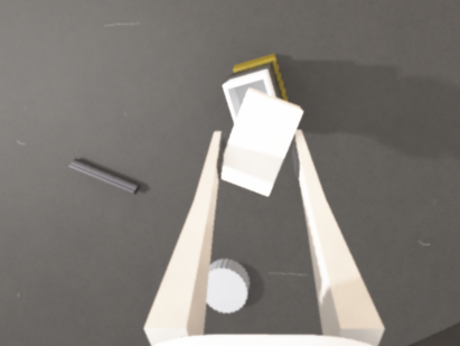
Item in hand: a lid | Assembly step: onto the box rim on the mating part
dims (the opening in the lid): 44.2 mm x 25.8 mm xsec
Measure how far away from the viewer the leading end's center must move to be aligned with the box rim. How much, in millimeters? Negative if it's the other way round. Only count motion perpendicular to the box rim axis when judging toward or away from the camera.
-8
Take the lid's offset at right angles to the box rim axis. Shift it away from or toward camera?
Toward
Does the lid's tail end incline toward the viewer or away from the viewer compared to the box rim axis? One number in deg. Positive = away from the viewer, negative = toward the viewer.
-4
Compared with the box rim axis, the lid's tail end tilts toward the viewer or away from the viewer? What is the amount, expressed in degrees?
4° toward
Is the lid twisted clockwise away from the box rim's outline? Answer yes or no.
Yes
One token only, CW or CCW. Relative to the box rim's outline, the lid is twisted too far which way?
CW
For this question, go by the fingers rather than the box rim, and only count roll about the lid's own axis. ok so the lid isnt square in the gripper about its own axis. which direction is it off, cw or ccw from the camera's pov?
cw
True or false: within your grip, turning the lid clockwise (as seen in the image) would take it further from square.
True
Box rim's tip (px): (254, 115)
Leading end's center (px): (258, 137)
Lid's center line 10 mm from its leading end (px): (258, 142)
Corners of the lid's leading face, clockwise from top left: (249, 87), (299, 106), (267, 184), (218, 166)
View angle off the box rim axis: 15°
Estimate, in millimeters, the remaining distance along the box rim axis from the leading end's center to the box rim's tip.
Unclear when looking along the axis: roughly 0 to 14 mm. A look from the side would settle it.
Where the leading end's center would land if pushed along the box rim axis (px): (259, 131)
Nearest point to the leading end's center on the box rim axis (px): (252, 119)
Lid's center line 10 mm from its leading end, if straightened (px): (256, 142)
